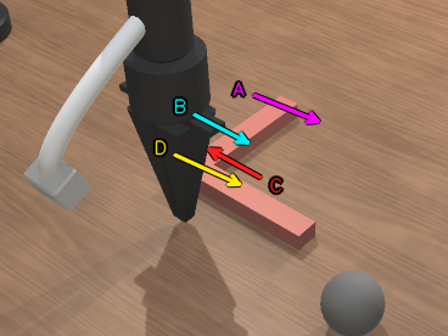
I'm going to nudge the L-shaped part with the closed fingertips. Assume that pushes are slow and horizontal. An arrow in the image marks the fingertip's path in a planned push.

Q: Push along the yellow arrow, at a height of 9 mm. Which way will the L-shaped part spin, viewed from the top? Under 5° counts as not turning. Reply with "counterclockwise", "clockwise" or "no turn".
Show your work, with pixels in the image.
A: The push goes from (175, 155) to (239, 184).
In the image, it goes mostly right.
The center of mass is at (246, 168).
The push's line passes below the center of mass.
Pushing right, below the center of mass, turns it counterclockwise.
Answer: counterclockwise
